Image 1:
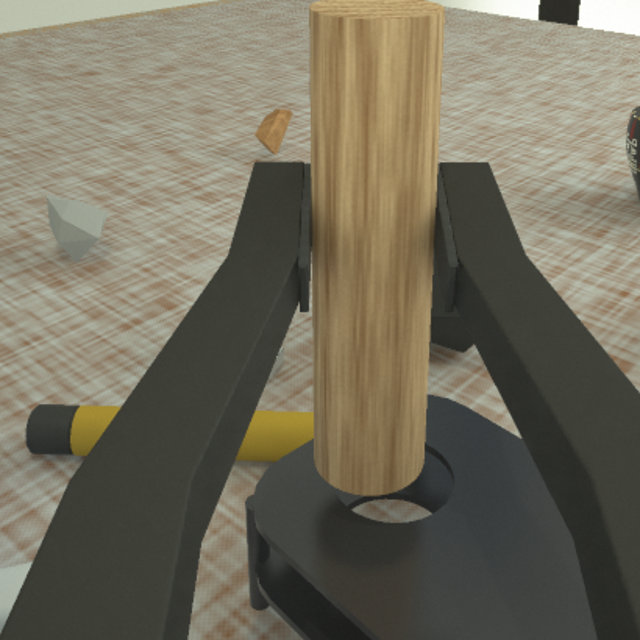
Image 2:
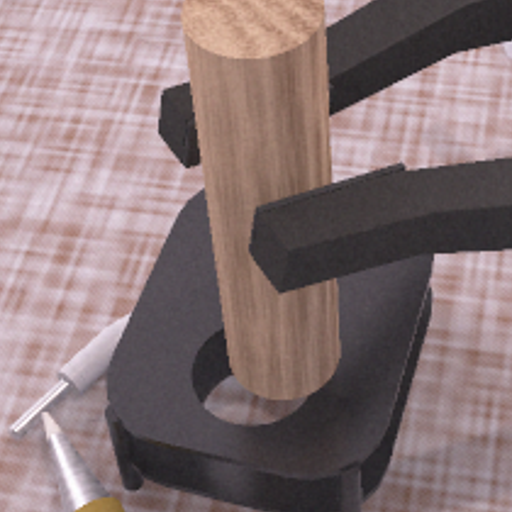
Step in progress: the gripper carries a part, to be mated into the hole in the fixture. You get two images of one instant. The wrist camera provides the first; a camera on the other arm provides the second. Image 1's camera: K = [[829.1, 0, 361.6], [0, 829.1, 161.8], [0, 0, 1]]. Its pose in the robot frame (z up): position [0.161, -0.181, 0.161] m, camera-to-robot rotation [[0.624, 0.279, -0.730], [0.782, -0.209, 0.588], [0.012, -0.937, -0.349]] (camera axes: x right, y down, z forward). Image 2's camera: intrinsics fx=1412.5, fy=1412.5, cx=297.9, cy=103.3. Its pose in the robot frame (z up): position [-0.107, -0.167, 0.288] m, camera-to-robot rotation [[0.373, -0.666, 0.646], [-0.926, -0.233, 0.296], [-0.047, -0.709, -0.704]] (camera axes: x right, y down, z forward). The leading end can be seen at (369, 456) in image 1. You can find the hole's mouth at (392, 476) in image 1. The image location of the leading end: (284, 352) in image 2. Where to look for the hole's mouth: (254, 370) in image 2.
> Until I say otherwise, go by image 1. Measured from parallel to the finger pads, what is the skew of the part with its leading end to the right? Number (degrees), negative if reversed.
0

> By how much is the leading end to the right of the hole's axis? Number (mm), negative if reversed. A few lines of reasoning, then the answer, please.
Leading end at (369, 456), hole at (392, 476)
Gap along the axis ≈ 9.7 mm
Pushed straight in, it lands at (368, 492)
Its miss has a component of 24.1 px to the left
Scale that way ≈ 4.53 px/mm
Offset = 24.1 / 4.53 = 5.3 mm
=> -5.3

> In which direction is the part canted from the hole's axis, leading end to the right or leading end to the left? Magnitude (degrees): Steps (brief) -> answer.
Leading end at (369, 456)
50 mm back along its center line: (372, 245)
If it were straight, that would be at (372, 245)
The difference has a component of 0.0 px to the left
At about 5.18 px/mm, that's 0.0 / 5.18 = 0.0 mm
Its rear end leans asin(0.0 / 50) = 0° that way
=> 0 degrees

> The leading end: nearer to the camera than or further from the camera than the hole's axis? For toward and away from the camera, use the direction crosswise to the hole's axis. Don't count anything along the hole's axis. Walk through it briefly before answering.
Image 1: leading end at (369, 456), hole at (392, 476)
Image 2: leading end at (284, 352), hole at (254, 370)
Let g be the gap along the axis, d the offset away from image 1's camera, and s the offset to the right in image 1
s ≈ -5.3 mm
In image 1 it looks 3.9 mm out along the axis: 0.75 g + 0.66 d + 0.01 s = 3.9
In image 2 it looks 6.7 mm across the axis (right is positive): -0.94 d - 0.35 s = 6.7
Solving: g = 9.8 mm, d = -5.2 mm
=> nearer
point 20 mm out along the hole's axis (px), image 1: (395, 401)
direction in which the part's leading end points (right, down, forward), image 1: [-0.01, 0.94, 0.35]
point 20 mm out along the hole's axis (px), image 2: (247, 315)
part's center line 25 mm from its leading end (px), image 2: (277, 279)
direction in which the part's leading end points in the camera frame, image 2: [0.05, 0.71, 0.70]
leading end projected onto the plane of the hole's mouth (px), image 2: (286, 379)

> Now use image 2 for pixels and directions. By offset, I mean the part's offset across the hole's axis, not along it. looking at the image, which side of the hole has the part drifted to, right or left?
right

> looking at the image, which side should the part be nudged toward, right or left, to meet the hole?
left
